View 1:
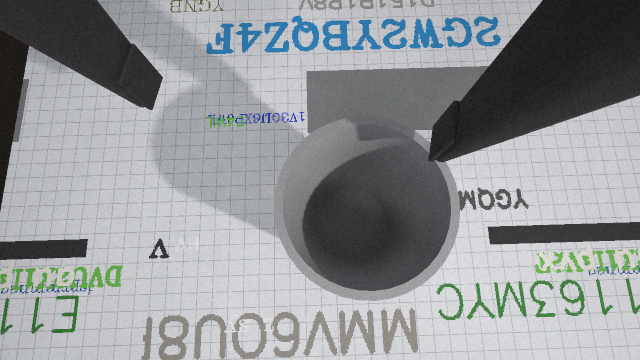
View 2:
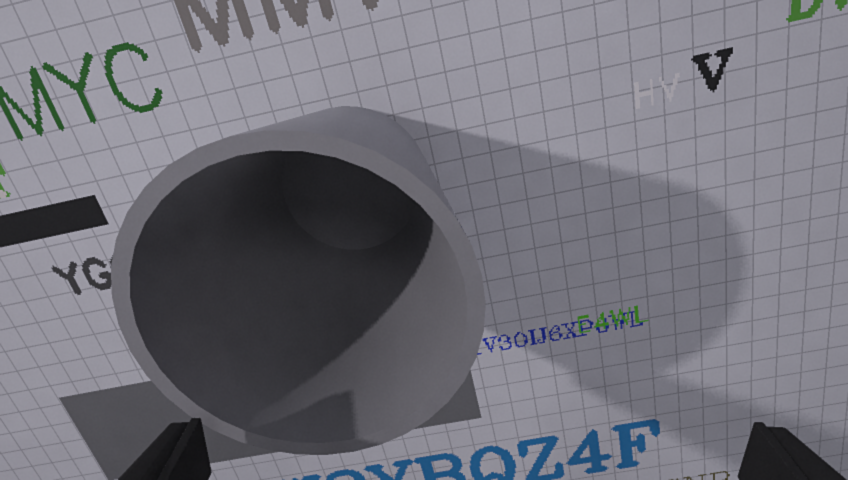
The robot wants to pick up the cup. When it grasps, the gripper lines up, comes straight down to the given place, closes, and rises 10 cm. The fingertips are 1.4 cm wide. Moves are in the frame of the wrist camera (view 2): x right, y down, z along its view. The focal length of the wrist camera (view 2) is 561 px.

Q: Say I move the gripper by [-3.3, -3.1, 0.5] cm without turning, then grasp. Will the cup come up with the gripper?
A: Yes.

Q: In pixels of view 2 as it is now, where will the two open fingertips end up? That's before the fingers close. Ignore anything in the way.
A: [61, 287] and [574, 290]

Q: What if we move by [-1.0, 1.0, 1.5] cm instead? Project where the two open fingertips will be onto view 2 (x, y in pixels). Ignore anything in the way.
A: [188, 463] and [662, 467]

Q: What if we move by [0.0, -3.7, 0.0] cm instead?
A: [205, 260] and [741, 263]
